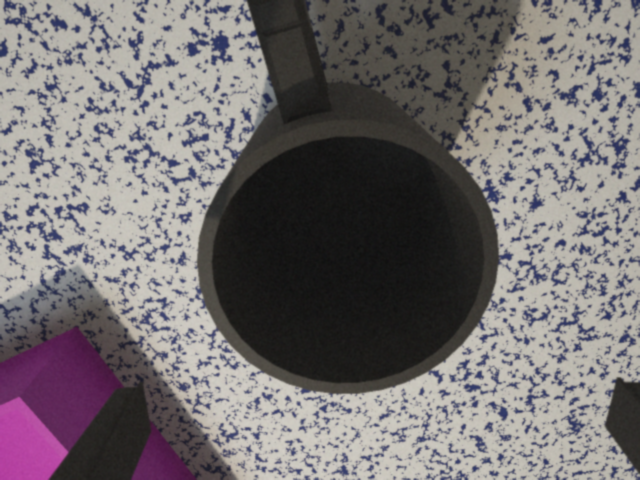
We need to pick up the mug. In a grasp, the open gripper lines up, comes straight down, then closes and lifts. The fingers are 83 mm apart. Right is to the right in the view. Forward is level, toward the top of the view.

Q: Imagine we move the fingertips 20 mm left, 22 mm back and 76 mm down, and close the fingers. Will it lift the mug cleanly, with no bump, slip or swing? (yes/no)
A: no

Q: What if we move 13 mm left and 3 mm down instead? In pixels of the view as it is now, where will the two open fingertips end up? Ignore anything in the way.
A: (83, 394) and (530, 390)
